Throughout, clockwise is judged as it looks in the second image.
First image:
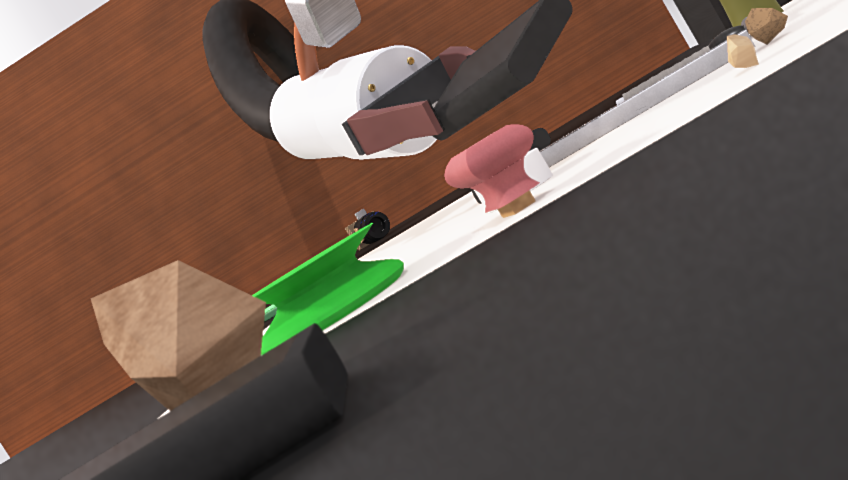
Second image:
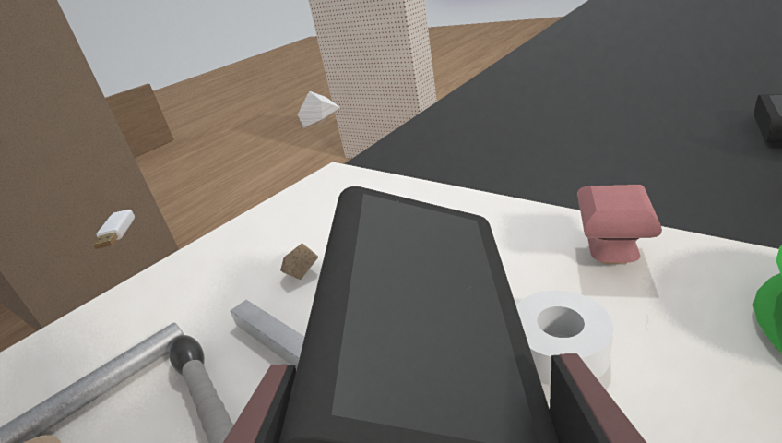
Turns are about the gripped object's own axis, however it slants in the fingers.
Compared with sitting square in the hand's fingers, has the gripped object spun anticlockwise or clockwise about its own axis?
Clockwise
